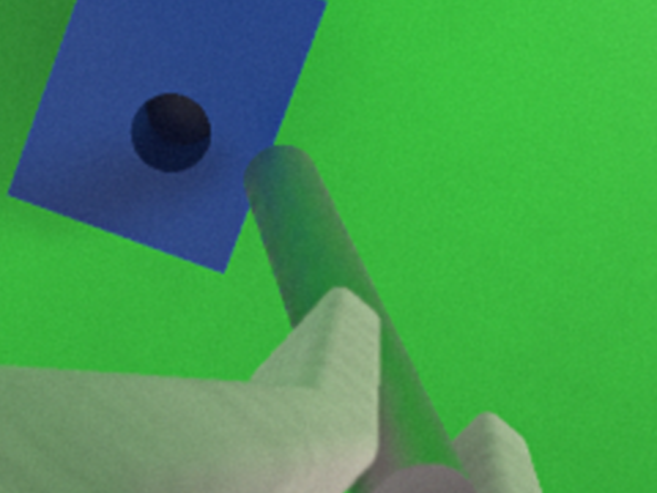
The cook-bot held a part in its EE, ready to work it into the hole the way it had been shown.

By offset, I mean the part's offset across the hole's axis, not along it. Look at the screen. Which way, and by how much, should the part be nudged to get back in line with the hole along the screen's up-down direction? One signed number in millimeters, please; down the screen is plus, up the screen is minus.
-2.2 mm

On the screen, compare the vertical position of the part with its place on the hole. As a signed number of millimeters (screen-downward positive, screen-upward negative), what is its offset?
+2.2 mm

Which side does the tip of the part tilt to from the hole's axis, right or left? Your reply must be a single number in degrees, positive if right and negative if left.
-10

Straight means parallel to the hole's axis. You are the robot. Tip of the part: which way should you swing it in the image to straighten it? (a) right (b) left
a

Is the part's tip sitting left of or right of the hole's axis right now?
Right

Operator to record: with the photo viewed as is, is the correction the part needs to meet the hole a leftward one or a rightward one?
Leftward

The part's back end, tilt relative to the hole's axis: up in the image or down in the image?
Down

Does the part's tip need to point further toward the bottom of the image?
Yes
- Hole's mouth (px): [171, 133]
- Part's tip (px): [280, 179]
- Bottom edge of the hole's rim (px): [171, 172]
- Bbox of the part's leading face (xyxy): [243, 144, 317, 213]
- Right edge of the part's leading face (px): [317, 176]
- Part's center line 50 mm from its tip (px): [382, 425]
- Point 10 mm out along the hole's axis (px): [162, 150]
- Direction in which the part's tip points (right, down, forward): [-0.18, -0.27, 0.95]
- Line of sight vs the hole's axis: 13°
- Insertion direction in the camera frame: [-0.01, -0.12, 0.99]
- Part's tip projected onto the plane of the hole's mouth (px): [283, 150]
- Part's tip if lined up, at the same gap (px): [157, 160]
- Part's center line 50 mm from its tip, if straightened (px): [267, 332]
